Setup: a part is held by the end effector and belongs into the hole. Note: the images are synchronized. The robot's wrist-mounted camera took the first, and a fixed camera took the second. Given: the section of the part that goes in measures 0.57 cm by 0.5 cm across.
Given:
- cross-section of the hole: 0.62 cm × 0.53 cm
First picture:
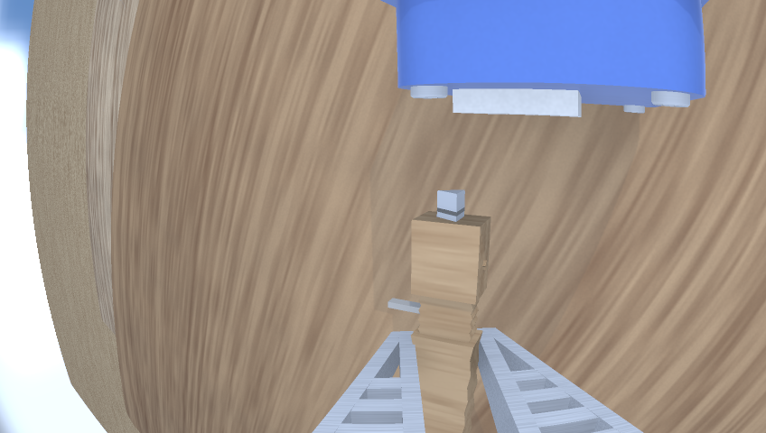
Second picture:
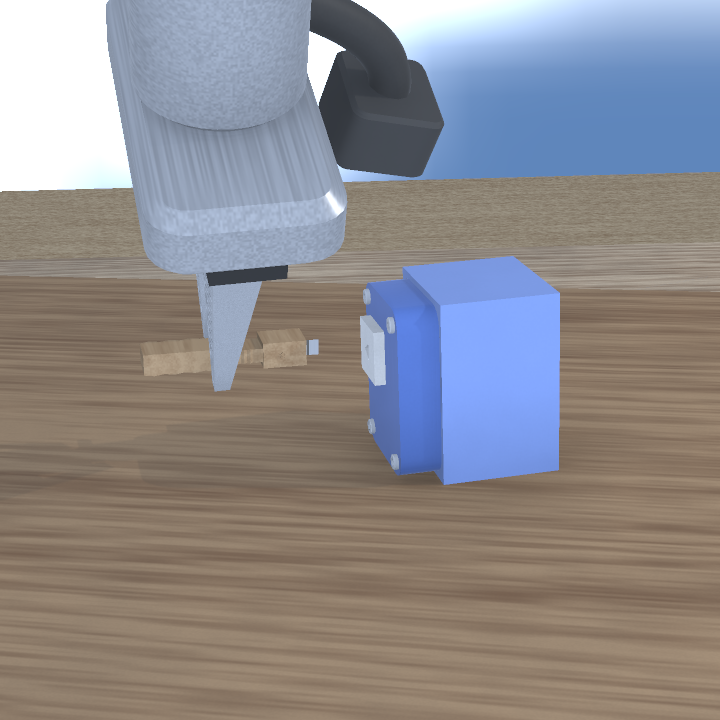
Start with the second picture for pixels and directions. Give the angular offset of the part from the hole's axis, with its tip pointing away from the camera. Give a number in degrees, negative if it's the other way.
1

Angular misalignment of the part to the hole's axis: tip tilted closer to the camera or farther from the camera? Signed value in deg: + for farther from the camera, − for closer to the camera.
1

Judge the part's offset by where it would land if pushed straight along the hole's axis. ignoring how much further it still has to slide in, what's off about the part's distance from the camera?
it's too far
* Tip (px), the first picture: (453, 191)
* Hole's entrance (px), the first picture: (523, 114)
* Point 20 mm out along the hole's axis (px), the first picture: (520, 221)
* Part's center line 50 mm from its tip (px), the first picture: (443, 399)
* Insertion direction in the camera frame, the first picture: [-0.02, -0.97, -0.24]
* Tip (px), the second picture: (317, 345)
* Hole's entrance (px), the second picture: (367, 350)
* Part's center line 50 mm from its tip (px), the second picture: (180, 356)
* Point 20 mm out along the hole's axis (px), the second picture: (312, 356)
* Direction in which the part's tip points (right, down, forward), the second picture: [0.97, -0.08, 0.21]
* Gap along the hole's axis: 15.4 mm
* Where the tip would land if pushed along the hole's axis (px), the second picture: (358, 340)
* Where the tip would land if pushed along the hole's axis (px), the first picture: (453, 113)
